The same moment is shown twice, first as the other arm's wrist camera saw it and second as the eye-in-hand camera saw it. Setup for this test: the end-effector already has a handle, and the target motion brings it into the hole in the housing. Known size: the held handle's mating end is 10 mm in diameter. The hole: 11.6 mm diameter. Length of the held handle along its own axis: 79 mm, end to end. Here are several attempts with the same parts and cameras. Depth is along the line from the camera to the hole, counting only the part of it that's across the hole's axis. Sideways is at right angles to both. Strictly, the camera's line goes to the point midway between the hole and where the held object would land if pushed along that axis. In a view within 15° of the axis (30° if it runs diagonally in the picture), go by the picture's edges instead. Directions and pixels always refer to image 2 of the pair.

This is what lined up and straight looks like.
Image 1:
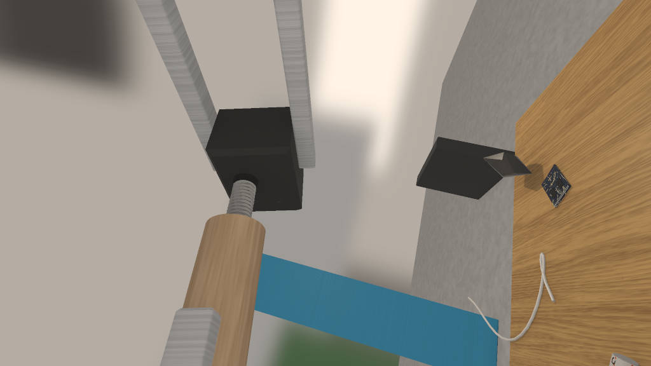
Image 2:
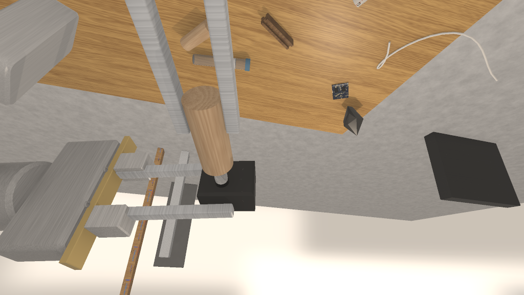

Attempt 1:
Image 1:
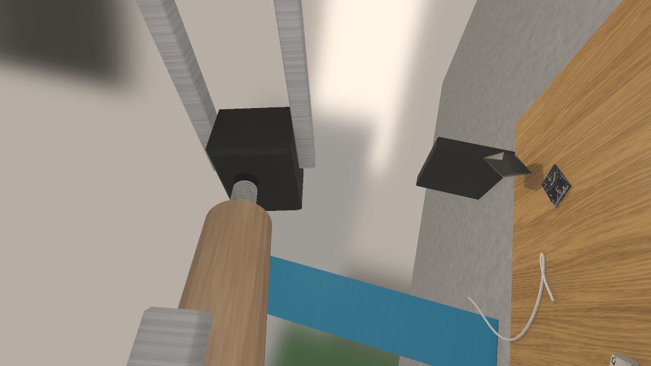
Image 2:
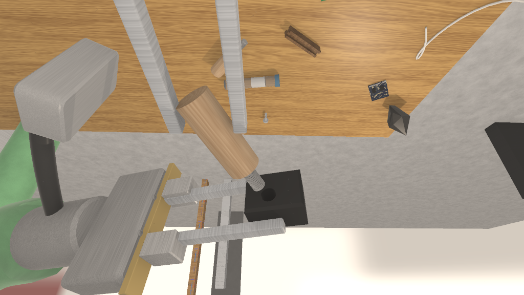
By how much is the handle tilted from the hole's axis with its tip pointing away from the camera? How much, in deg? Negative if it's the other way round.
-12
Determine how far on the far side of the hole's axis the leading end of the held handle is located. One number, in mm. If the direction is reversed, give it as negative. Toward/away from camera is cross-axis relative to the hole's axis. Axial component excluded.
3.7
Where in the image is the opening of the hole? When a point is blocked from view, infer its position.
[268, 194]
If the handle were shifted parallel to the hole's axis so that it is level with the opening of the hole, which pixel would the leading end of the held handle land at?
[261, 192]

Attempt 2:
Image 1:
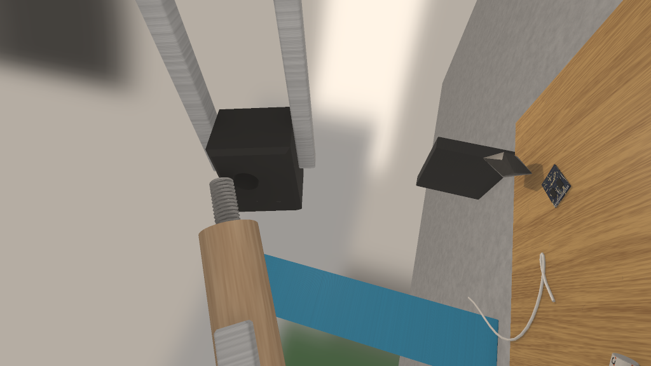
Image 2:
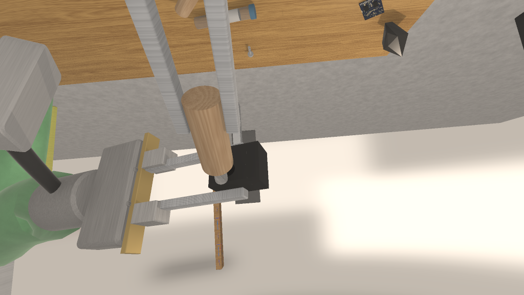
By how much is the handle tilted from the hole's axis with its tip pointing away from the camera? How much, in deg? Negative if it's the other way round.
4
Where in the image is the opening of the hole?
[228, 169]
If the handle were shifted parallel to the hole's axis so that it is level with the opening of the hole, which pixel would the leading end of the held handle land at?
[223, 180]

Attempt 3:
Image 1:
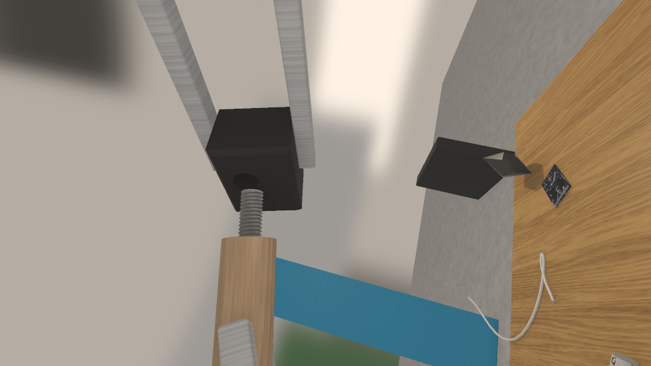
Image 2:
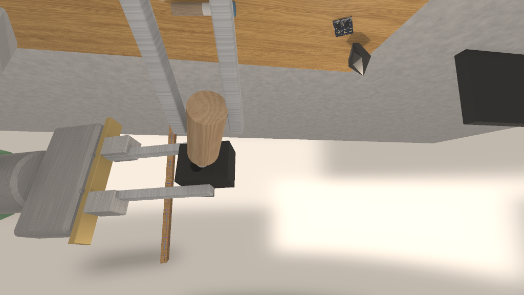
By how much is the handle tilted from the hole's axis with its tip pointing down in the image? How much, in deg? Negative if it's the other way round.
0
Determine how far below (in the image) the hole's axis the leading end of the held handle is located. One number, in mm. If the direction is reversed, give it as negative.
-2.1
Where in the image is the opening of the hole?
[196, 165]
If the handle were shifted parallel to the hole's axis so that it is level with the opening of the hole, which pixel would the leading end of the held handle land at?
[203, 162]

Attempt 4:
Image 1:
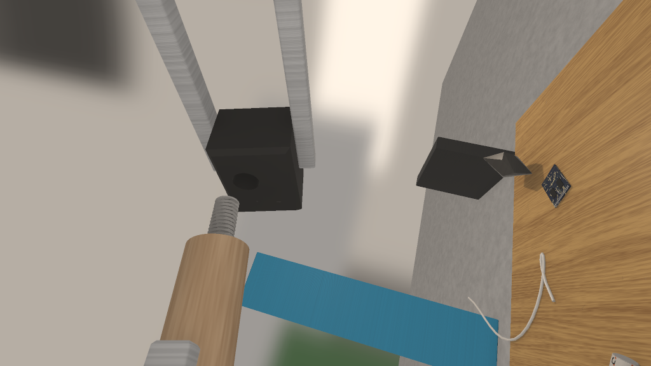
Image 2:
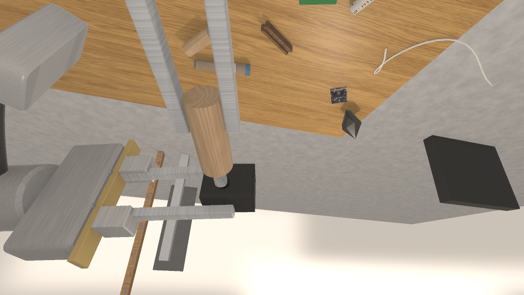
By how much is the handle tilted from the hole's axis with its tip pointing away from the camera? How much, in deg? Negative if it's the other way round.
-2
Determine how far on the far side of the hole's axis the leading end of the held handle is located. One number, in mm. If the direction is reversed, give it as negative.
-5.9
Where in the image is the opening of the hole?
[223, 183]
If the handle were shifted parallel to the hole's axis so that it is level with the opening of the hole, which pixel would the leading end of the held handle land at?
[222, 189]
